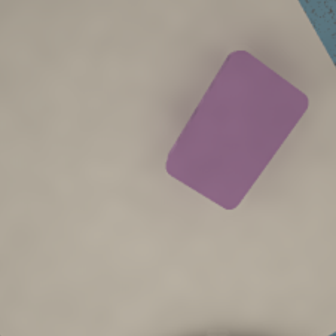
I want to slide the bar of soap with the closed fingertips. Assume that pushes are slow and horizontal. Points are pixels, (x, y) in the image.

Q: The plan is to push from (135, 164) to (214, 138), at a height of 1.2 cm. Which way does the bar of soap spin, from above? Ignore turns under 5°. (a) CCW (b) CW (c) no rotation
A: a
